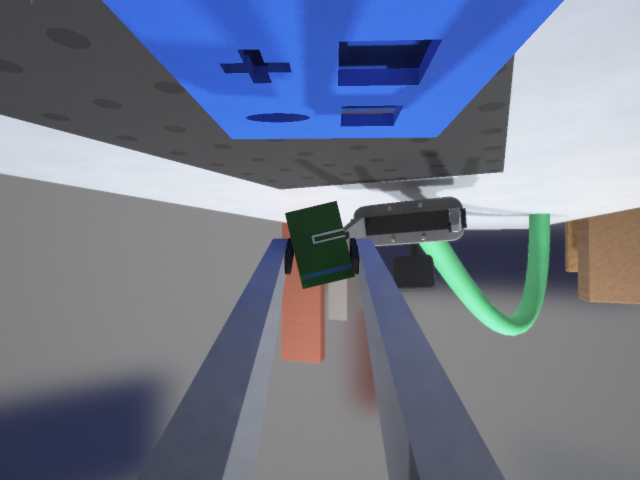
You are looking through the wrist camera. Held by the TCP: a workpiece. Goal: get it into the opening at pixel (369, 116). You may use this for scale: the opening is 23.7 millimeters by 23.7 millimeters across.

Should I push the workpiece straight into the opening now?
No. Tilt the workpiece's tail end 13.6° left, pivoting on its leading end. Shift the workpiece 23.2 mm right and 12.1 mm farther from the camera. Then slide it straight in.
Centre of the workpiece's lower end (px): [311, 209]
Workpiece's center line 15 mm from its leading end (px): [320, 247]
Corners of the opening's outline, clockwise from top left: [341, 106], [403, 105], [393, 125], [340, 126]
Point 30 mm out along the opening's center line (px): [369, 188]
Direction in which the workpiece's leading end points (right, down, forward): [-0.23, -0.97, 0.03]
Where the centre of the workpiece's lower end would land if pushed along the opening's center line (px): [311, 106]
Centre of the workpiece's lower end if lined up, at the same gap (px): [369, 212]
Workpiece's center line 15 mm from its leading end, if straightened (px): [311, 248]
